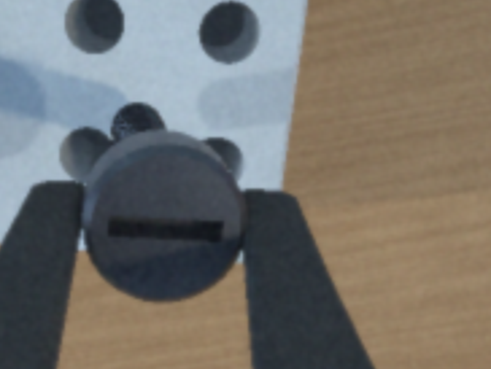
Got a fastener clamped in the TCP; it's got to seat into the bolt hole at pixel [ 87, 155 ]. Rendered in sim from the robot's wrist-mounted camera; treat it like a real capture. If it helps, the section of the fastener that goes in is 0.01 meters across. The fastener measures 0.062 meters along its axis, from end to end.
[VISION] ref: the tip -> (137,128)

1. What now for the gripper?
Swing the fastener's rear end 5 deg to the left, pivoting on its tip. Move the fastener 10.3 mm to the left and 7.6 mm toward the bottom of the picture. Then push it straight in.
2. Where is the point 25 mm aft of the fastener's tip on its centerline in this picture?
(145,157)
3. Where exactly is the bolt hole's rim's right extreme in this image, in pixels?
(116,156)
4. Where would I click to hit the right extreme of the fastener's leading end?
(162,127)
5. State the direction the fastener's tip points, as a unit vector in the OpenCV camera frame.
[-0.03, -0.35, 0.94]
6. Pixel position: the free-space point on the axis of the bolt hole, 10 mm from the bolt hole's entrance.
(82,167)
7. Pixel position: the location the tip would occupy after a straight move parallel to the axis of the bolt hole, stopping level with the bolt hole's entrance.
(139,118)
